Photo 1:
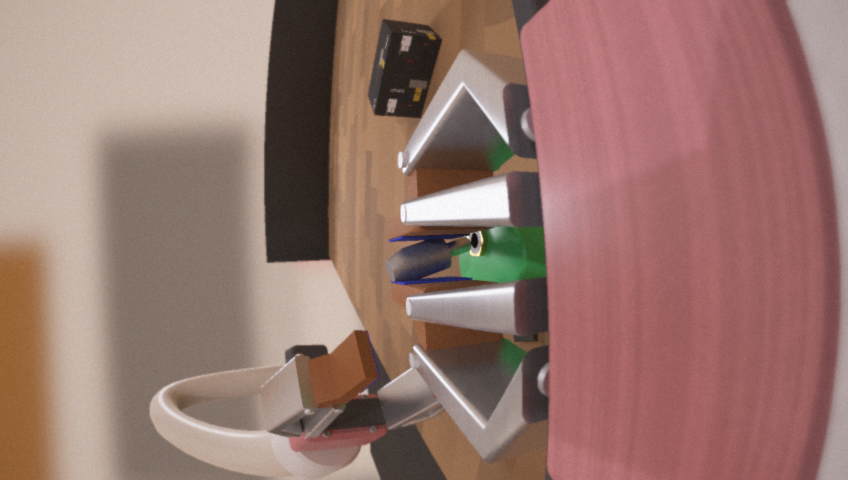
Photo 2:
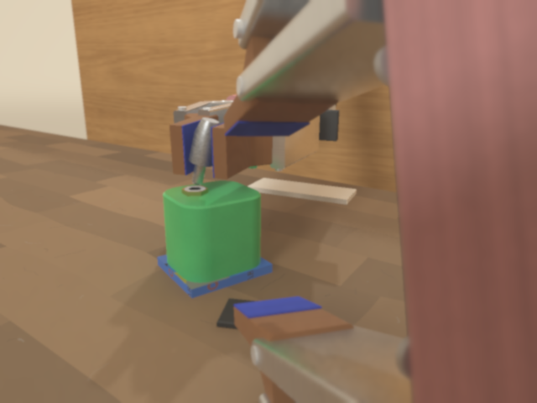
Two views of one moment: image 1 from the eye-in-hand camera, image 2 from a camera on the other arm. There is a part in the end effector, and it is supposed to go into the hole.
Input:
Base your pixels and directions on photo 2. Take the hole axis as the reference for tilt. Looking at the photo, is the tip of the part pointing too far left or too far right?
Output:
It's pointing too far left.

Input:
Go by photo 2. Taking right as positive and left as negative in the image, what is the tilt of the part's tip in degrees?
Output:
-13°

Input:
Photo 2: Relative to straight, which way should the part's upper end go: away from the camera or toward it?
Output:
Its upper end should go away from the camera.

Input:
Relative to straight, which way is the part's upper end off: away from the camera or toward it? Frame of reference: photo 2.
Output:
Its upper end is off toward the camera.

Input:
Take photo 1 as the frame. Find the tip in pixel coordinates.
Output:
(468, 243)

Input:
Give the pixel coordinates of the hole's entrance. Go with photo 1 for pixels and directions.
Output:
(474, 240)

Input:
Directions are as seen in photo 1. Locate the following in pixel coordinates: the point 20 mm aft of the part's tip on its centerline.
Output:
(420, 260)

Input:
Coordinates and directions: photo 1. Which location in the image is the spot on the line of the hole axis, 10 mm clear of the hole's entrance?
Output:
(450, 241)

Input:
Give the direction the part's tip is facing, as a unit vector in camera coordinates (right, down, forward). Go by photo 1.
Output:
[0.88, -0.29, 0.36]

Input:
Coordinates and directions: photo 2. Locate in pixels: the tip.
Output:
(196, 183)

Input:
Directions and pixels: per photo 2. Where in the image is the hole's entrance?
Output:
(194, 188)

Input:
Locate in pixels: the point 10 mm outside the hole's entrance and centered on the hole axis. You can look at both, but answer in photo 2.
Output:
(194, 168)

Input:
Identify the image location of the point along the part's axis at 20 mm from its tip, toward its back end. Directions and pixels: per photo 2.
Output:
(205, 144)

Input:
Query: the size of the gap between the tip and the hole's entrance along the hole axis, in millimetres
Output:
2.7

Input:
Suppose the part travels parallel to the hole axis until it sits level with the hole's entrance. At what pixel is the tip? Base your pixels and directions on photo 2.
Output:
(197, 188)

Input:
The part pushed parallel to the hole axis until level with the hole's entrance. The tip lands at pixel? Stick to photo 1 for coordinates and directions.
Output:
(475, 243)
